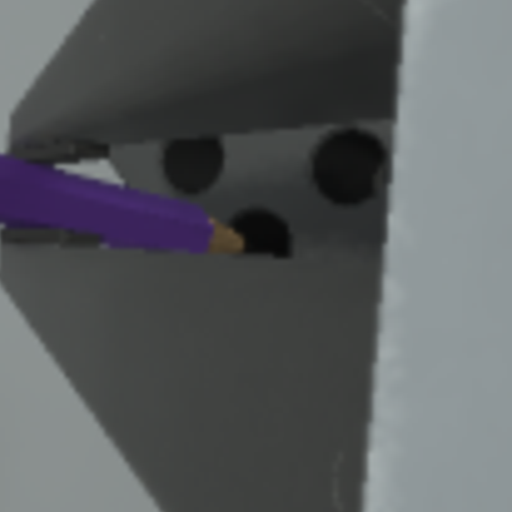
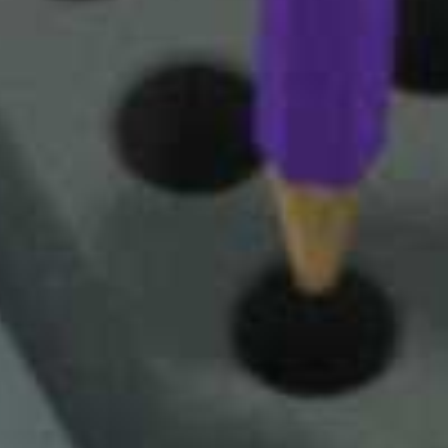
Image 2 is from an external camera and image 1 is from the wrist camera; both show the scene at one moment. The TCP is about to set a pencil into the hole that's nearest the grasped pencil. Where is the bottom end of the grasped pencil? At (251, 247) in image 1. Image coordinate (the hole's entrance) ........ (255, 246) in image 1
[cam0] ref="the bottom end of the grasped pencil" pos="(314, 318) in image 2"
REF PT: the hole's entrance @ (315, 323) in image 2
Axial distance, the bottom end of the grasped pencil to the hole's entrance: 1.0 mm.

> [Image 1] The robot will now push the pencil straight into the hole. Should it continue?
No. Swing the pencil's tail end 3.0° toward the bottom of the picture, pivoting on its leading end. Then slide it straight in.
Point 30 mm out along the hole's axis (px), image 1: (156, 234)
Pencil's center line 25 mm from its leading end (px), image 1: (171, 229)
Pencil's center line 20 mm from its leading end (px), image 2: (321, 142)
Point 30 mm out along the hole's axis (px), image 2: (318, 73)
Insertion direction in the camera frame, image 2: [0.03, 0.47, 0.88]
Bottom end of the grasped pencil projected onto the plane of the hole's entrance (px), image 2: (314, 326)
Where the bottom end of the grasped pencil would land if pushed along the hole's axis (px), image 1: (255, 248)
